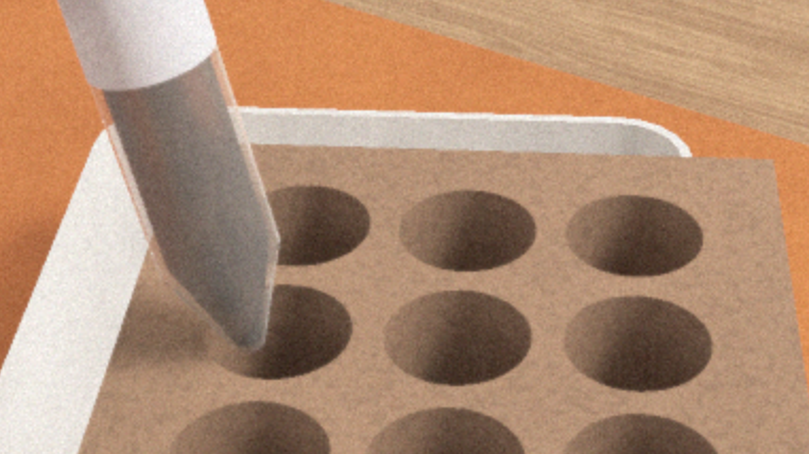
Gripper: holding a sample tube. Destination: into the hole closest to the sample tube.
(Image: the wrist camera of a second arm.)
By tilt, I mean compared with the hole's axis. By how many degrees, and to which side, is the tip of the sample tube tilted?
12° to the right
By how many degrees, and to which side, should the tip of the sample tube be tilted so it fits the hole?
12° to the left
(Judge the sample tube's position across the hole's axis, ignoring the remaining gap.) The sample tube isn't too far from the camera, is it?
No, it isn't.
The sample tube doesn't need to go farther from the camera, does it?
Yes, it does.
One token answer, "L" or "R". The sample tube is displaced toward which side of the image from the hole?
L
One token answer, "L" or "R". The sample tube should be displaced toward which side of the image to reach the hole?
R
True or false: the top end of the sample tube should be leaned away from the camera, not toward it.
False
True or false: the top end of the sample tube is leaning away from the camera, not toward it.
True
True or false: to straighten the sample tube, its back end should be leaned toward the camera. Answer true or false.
true
